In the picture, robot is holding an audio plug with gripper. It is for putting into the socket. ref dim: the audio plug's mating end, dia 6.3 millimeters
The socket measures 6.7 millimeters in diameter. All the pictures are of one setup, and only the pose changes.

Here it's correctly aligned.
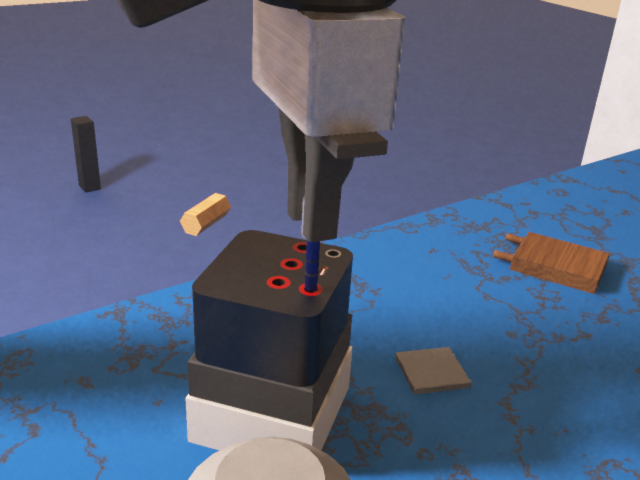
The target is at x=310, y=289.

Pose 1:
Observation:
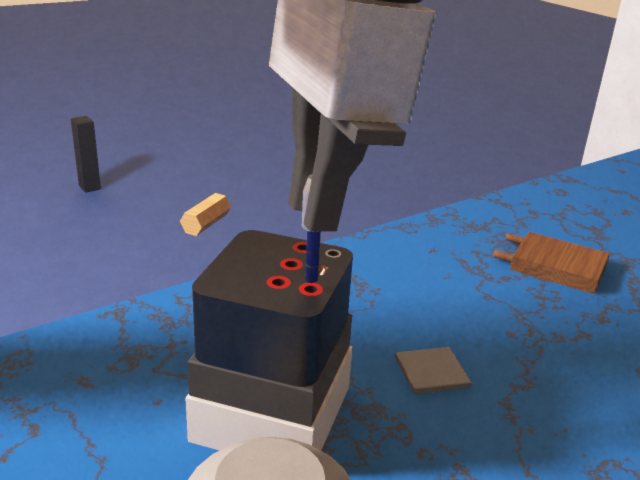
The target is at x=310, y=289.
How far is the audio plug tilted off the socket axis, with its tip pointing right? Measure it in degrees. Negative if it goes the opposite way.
0.1
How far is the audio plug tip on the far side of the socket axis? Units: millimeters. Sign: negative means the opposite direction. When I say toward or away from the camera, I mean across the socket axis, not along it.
0.0
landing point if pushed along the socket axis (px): x=311, y=289
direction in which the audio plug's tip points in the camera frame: [-0.05, 0.87, 0.50]

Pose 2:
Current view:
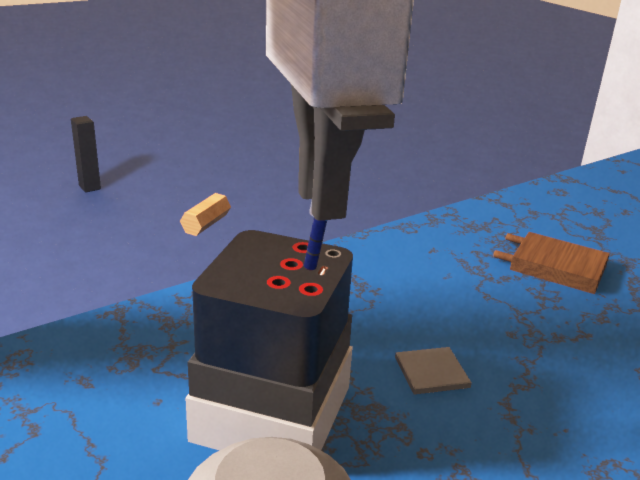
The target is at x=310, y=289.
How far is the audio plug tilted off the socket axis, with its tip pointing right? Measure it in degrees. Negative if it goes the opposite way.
-8.1
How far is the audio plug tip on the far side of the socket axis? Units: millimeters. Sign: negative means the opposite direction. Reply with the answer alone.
-0.4
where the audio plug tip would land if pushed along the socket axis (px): x=308, y=289
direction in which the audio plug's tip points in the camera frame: [-0.19, 0.84, 0.51]

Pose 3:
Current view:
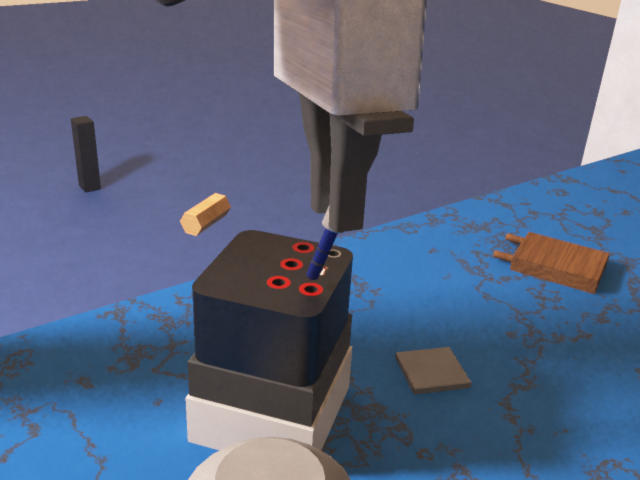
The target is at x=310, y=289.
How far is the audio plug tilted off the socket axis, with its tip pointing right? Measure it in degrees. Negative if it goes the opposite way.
-17.5
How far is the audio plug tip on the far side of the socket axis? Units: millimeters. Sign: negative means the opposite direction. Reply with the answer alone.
1.9
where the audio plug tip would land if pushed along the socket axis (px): x=311, y=287
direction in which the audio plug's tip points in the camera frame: [-0.35, 0.81, 0.47]

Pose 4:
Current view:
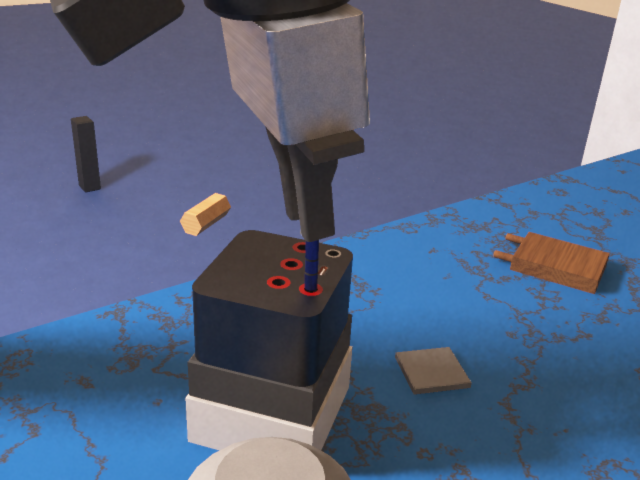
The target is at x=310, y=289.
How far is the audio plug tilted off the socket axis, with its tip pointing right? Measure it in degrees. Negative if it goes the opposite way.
1.0
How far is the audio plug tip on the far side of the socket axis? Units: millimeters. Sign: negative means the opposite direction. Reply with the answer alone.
0.0
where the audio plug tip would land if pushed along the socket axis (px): x=310, y=289
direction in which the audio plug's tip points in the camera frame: [-0.04, 0.89, 0.46]

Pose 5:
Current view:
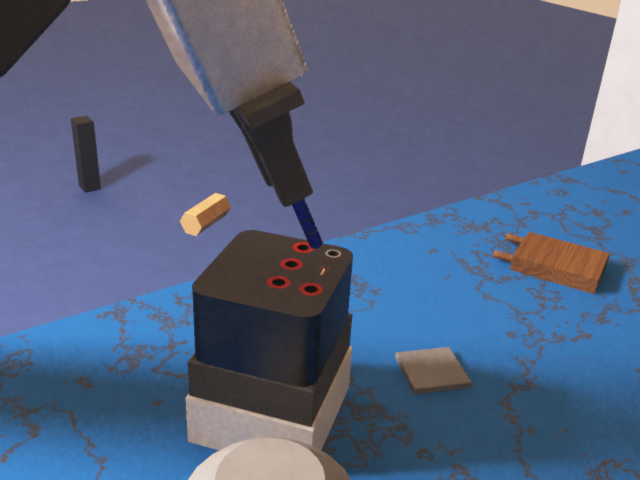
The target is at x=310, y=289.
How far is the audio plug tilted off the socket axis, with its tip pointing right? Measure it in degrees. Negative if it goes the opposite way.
21.5
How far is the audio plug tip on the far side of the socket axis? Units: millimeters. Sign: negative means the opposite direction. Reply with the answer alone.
-3.9
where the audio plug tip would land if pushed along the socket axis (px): x=314, y=293
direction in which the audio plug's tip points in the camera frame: [0.32, 0.75, 0.58]

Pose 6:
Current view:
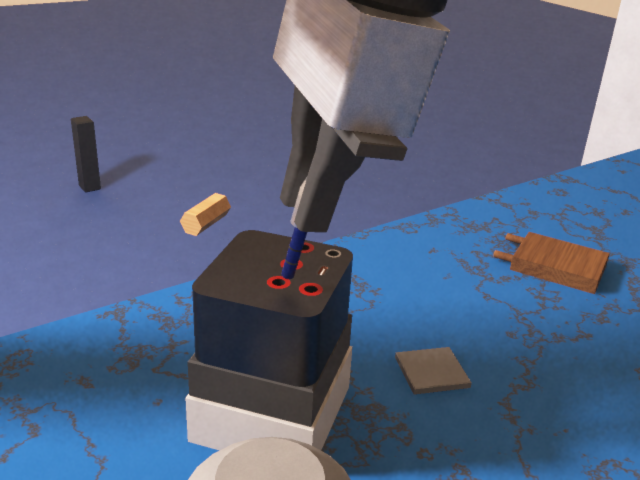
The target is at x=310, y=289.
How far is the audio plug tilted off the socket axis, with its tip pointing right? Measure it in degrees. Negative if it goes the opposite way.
-12.3
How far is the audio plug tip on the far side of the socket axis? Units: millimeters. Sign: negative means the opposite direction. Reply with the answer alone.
0.2
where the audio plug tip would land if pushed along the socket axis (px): x=286, y=288
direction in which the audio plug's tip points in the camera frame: [-0.27, 0.83, 0.49]
